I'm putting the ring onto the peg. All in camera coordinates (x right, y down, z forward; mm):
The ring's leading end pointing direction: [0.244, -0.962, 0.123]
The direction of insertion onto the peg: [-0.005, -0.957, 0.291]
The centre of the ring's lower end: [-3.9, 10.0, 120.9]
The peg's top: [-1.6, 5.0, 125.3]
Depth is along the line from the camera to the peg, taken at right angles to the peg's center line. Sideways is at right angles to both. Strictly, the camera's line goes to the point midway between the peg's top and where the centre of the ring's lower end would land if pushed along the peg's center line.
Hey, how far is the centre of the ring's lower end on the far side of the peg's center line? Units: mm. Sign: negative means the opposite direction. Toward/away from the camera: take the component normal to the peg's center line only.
-2.7
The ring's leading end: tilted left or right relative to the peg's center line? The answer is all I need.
right
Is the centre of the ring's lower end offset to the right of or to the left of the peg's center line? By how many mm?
left, 2.4 mm
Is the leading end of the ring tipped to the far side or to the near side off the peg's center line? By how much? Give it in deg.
near side, 10 degrees
